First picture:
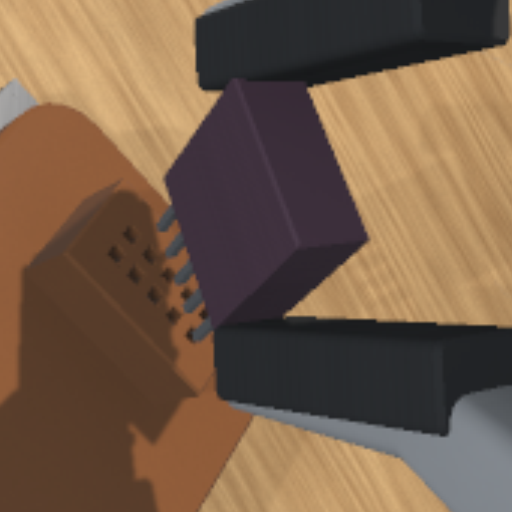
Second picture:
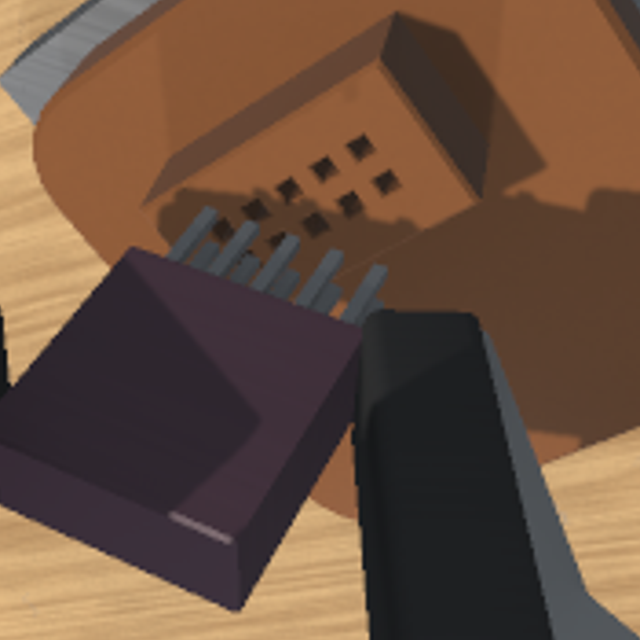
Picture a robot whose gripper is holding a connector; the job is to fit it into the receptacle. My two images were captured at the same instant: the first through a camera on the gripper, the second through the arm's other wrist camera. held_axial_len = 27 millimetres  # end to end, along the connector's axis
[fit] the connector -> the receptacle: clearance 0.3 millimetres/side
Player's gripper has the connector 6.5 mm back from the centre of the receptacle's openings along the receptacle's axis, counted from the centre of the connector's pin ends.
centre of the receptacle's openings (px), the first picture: [163, 285]
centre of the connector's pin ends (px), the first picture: [192, 279]
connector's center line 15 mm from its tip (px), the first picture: [247, 216]
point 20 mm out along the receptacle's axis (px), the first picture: [273, 246]
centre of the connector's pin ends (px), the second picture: [293, 258]
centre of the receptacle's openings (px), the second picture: [302, 207]
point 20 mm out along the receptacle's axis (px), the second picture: [247, 354]
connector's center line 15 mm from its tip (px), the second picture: [198, 393]
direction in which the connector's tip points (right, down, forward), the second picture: [0.47, -0.65, 0.60]
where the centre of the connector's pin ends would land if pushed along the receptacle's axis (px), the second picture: [309, 215]
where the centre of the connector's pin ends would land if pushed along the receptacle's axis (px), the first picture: [160, 290]
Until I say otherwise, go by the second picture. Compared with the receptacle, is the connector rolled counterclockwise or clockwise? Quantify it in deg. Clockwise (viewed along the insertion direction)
41 degrees clockwise
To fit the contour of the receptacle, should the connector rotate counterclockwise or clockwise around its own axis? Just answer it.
counterclockwise
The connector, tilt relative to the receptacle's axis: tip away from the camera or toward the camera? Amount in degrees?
14 degrees toward
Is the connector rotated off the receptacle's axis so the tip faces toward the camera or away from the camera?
toward
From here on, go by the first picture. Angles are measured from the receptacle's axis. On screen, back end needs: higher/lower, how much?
Lower, 16°
